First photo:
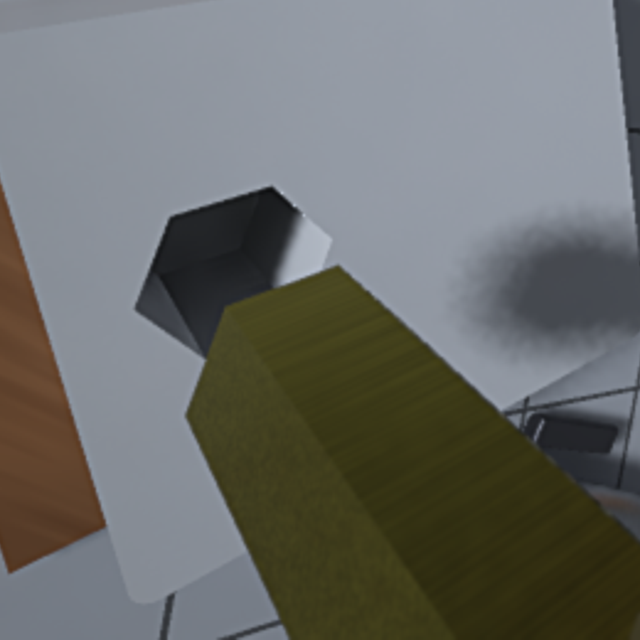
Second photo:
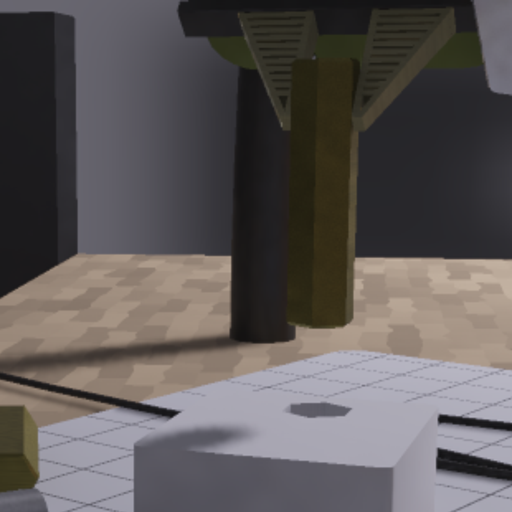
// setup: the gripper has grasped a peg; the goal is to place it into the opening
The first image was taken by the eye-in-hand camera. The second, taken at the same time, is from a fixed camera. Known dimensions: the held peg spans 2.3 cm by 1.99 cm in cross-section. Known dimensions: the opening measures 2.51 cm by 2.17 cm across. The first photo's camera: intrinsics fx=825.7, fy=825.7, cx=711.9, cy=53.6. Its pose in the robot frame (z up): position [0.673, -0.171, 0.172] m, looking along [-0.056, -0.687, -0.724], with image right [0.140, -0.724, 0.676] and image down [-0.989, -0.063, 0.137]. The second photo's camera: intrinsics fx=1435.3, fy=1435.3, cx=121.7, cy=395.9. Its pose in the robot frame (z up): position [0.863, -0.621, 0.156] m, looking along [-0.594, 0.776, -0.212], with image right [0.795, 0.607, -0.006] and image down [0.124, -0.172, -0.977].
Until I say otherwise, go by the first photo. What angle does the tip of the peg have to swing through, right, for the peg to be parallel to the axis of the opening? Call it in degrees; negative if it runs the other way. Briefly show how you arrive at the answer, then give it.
Tip at (298, 360)
30 mm back along its center line: (406, 500)
If it were straight, that would be at (407, 500)
The difference has a component of 0.3 px left
At about 12.63 px/mm, that's 0.3 / 12.63 = 0.0 mm
Its tail end leans asin(0.0 / 30) = 0° that way
=> 0

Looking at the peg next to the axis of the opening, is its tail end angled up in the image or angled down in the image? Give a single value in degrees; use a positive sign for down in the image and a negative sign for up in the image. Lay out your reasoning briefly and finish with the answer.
Tip at (298, 360)
30 mm back along its center line: (406, 500)
If it were straight, that would be at (407, 500)
The difference has a component of 0.0 px down in the image
At about 10.2 px/mm, that's 0.0 / 10.2 = 0.0 mm
Its tail end leans asin(0.0 / 30) = 0° that way
=> 0

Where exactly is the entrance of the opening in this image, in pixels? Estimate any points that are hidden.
(239, 272)

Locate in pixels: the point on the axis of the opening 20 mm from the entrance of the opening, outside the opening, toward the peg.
(282, 325)

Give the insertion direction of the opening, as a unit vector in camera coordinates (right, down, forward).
[-0.68, -0.14, 0.72]

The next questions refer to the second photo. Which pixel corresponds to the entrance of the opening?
(317, 409)

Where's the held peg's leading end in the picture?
(319, 324)

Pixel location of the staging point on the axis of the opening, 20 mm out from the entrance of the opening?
(318, 351)

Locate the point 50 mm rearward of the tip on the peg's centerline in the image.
(323, 173)

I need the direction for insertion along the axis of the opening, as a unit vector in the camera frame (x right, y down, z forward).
[0.01, 0.98, 0.21]

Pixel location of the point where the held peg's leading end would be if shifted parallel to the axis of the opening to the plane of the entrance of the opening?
(317, 409)

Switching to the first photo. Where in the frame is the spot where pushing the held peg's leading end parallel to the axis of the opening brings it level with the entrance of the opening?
(232, 274)

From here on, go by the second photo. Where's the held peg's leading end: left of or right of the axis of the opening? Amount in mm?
right, 0.2 mm

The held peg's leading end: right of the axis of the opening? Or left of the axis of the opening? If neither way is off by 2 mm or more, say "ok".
ok

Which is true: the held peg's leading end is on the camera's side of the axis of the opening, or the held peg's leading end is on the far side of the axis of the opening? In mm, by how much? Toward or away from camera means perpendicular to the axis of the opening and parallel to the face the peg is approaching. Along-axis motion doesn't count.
far side, 0.9 mm

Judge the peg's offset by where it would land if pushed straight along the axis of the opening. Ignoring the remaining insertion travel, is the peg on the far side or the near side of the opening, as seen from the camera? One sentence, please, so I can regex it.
It is on the far side.
